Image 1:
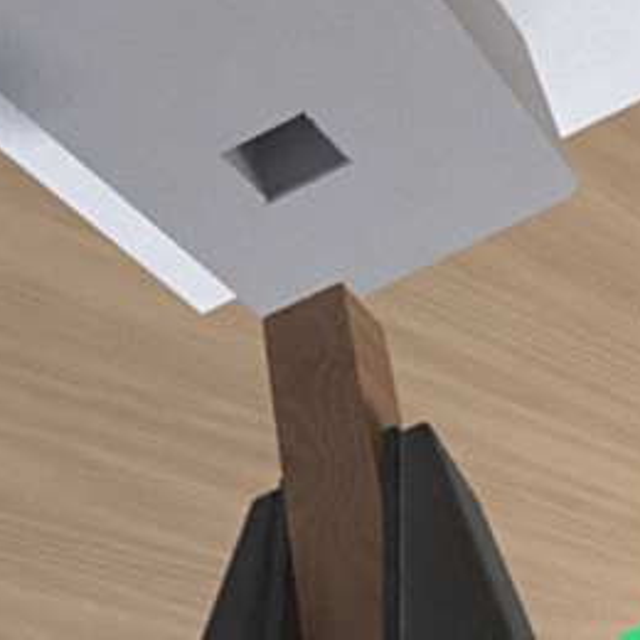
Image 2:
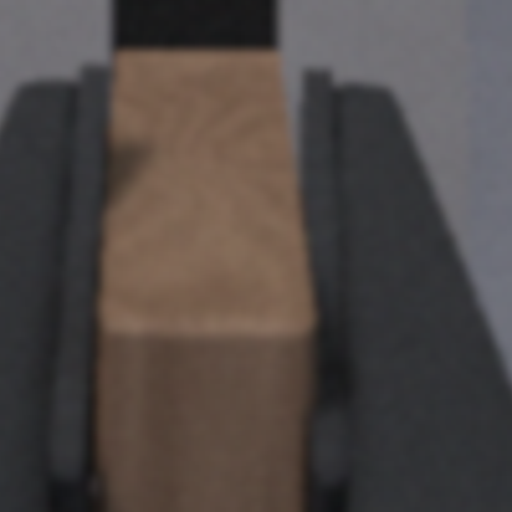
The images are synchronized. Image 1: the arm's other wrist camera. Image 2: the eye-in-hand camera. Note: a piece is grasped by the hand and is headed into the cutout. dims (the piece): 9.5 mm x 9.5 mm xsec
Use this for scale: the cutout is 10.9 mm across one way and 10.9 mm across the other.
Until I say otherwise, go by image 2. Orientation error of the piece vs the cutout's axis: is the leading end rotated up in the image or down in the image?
Up
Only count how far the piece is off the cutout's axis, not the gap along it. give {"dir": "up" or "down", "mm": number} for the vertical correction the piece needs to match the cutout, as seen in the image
{"dir": "down", "mm": 1.0}
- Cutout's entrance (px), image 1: [285, 159]
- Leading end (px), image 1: [322, 318]
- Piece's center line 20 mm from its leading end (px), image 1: [350, 488]
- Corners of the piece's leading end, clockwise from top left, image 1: [267, 315], [339, 281], [376, 322], [306, 354]
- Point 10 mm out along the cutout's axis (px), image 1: [300, 229]
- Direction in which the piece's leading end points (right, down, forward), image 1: [-0.17, -0.62, 0.77]
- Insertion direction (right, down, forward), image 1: [-0.21, -0.66, 0.72]
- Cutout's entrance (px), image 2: [196, 75]
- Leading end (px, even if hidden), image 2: [196, 131]
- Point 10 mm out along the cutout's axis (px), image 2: [196, 108]
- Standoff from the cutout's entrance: 21.0 mm
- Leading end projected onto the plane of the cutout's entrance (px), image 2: [196, 60]
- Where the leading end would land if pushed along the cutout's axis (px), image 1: [289, 163]
